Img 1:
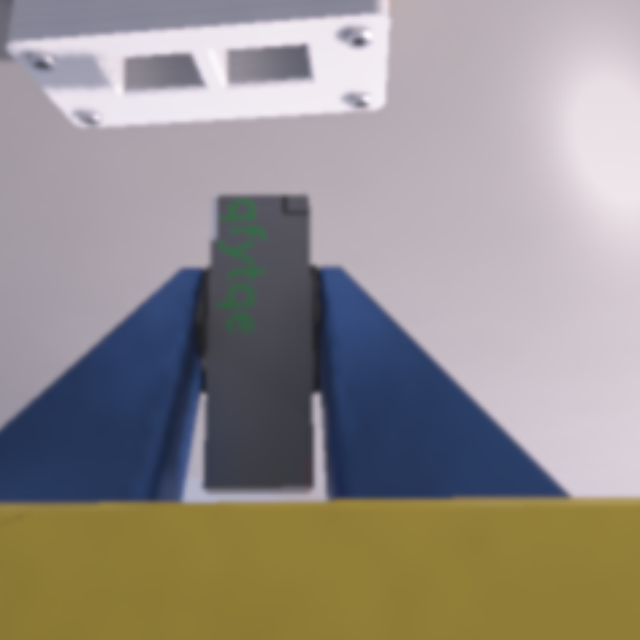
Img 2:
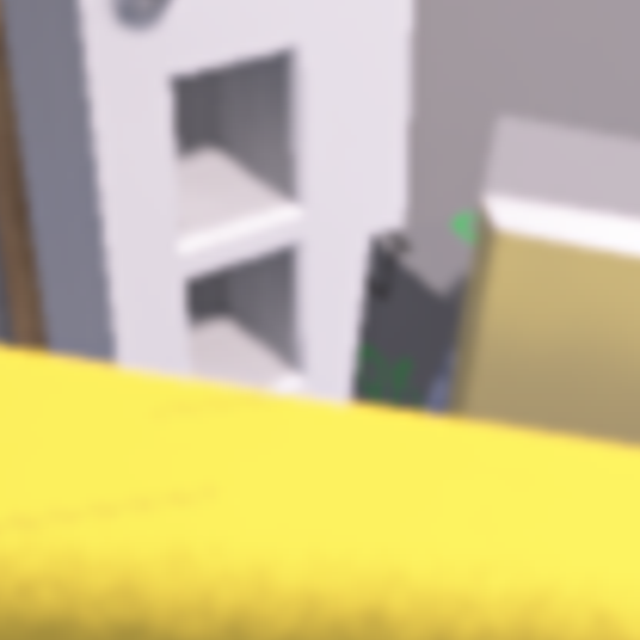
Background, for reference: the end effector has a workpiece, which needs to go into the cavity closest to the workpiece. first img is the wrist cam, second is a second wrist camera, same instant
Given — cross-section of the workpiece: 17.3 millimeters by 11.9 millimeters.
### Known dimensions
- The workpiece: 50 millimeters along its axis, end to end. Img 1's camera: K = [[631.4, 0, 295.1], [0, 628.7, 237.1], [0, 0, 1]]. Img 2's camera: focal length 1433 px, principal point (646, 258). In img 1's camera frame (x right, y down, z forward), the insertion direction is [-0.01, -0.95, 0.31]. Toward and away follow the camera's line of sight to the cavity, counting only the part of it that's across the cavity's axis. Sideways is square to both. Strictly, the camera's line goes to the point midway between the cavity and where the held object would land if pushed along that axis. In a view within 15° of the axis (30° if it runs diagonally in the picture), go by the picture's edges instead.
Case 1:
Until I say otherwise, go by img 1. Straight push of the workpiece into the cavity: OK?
Not yet. Roll the workpiece 6 degrees counterclockwise, as seen from its back end. Then slide it straight in.
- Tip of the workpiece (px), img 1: (262, 204)
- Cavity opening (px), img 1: (263, 67)
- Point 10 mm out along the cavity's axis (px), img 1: (263, 111)
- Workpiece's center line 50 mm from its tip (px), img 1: (260, 490)
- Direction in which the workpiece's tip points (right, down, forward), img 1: [-0.01, -0.95, 0.31]
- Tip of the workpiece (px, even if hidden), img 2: (411, 302)
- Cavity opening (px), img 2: (239, 149)
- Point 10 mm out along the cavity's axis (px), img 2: (293, 196)
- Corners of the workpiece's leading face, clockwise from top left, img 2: (371, 236), (471, 213), (446, 360), (352, 390)
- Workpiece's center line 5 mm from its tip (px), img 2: (445, 331)
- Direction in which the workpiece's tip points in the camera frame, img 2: [-0.66, -0.48, 0.57]
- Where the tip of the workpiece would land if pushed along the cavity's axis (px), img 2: (239, 150)
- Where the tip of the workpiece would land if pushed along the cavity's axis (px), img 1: (263, 67)
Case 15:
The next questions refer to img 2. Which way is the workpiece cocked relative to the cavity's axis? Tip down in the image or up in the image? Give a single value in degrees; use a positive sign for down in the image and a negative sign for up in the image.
0
